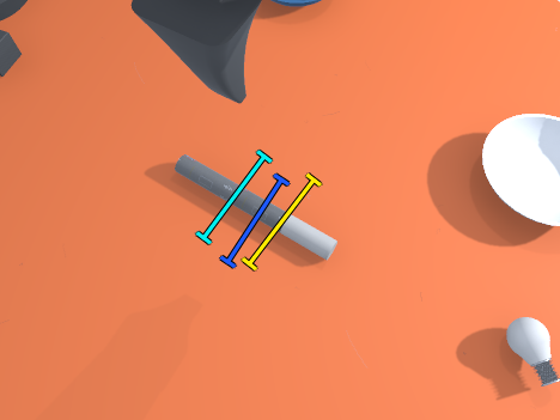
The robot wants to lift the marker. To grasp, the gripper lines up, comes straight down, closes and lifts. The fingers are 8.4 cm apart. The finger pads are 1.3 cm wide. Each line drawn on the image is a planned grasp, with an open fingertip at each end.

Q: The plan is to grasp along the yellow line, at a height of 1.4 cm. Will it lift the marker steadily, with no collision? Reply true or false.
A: false
